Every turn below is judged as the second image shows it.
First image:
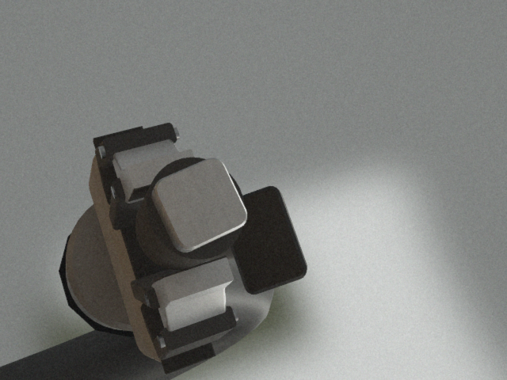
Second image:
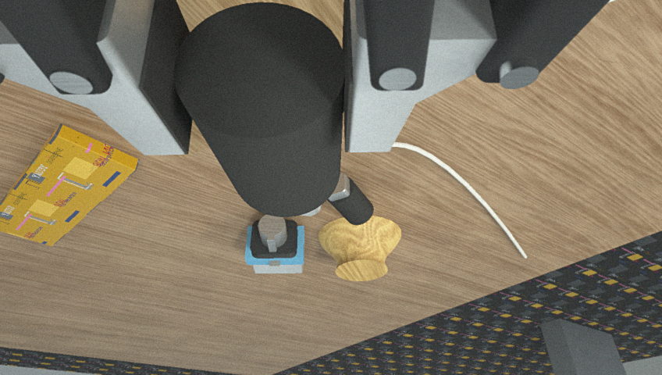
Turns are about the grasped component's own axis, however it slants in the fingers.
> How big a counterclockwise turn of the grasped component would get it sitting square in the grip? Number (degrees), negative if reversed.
7.6
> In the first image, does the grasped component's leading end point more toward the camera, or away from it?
Toward
